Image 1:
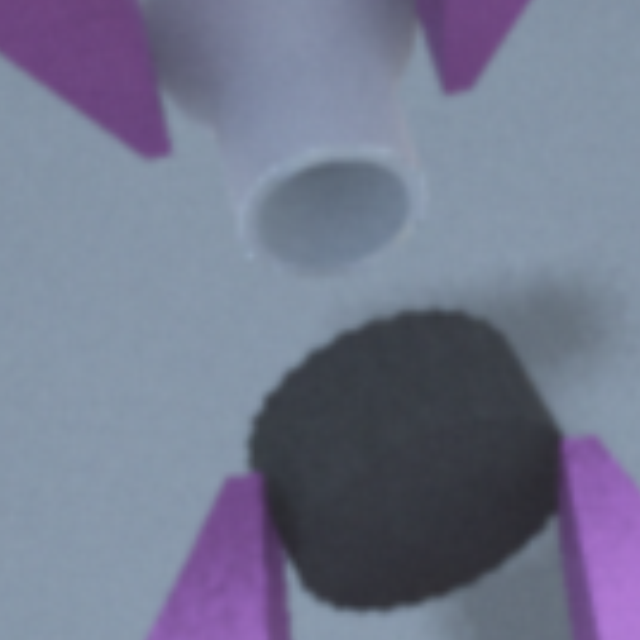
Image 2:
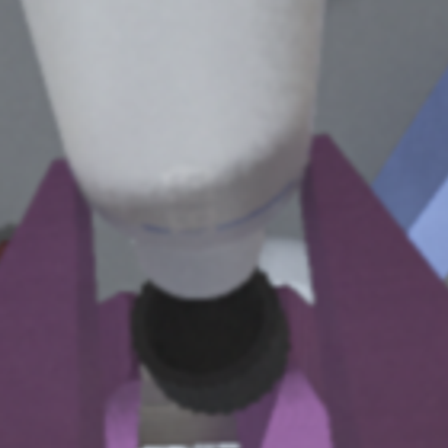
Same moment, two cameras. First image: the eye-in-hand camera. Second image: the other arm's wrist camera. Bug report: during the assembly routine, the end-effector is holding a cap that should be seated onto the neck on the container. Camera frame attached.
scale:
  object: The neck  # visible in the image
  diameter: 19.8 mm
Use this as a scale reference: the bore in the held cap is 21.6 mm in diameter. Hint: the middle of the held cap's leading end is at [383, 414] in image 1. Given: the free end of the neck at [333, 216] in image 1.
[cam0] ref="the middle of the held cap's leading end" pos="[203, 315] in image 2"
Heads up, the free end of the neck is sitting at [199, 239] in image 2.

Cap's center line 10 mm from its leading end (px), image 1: [424, 494]
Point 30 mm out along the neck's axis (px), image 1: [398, 455]
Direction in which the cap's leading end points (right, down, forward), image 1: [-0.39, -0.75, 0.54]
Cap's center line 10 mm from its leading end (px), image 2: [215, 339]
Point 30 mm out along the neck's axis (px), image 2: [206, 316]
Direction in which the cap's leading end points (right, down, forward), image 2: [-0.22, -0.53, -0.82]
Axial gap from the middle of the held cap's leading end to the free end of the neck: 0.0261 m
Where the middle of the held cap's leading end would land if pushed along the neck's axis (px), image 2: [196, 248]
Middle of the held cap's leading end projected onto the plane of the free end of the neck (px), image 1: [327, 207]

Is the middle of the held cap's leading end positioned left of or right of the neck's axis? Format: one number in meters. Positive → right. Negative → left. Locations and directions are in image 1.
-0.0004

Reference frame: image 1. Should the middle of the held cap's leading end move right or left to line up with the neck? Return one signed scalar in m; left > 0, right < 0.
-0.0004

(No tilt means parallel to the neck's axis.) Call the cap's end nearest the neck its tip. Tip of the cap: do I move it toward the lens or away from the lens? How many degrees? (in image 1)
Toward the lens, 2.8°

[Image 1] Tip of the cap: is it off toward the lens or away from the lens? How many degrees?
Away from the lens, 2.8°

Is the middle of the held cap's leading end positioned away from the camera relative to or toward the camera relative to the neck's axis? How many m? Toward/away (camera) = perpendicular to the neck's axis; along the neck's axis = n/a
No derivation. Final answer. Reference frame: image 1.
Toward, 0.0015 m

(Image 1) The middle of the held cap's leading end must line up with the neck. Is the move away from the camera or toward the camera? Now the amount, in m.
Away, 0.0015 m

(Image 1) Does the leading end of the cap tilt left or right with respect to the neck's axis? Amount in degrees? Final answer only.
Left, 10.0 degrees

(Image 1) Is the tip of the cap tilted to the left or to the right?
The tip is tilted to the left.

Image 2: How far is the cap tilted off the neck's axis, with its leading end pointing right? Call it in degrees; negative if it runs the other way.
-9.8

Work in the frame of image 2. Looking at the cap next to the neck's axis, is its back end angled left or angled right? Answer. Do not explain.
Right
